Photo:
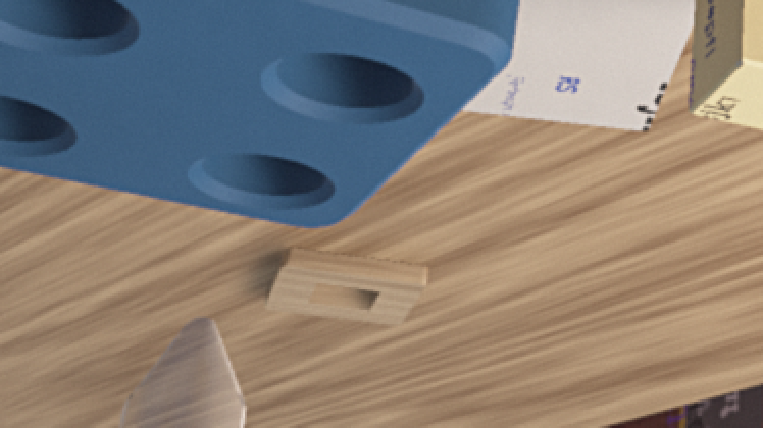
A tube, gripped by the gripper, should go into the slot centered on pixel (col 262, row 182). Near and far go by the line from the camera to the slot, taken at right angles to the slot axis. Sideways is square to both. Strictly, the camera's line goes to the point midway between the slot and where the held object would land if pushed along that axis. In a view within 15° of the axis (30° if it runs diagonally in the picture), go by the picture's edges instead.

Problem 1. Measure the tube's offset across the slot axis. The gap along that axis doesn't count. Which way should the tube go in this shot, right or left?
It should go right.

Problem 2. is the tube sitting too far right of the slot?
no

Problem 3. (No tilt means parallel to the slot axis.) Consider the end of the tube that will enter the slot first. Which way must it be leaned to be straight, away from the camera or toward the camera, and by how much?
Toward the camera, 20°

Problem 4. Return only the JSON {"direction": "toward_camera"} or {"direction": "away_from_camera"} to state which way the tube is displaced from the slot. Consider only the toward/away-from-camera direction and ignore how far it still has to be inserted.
{"direction": "toward_camera"}

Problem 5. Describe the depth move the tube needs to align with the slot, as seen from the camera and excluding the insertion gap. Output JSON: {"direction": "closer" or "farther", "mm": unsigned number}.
{"direction": "farther", "mm": 17}

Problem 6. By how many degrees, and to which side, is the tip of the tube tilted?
3° to the left
